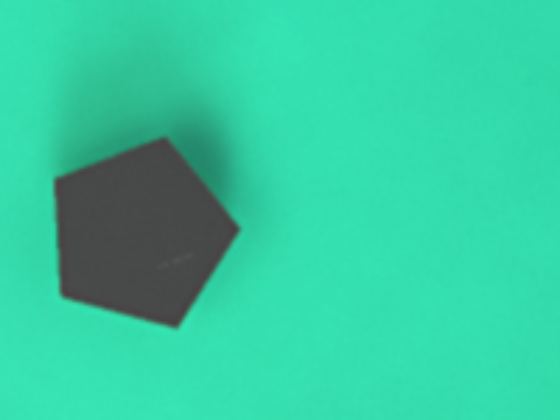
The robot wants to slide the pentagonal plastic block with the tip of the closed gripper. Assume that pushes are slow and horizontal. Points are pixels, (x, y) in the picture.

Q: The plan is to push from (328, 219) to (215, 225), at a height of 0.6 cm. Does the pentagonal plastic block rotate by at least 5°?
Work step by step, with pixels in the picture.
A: In the picture, it goes mostly left.
The center of mass is at (137, 232).
The push's line passes through the center of mass.
Pushing left, through the center of mass, slides it with almost no turn.
Answer: No.
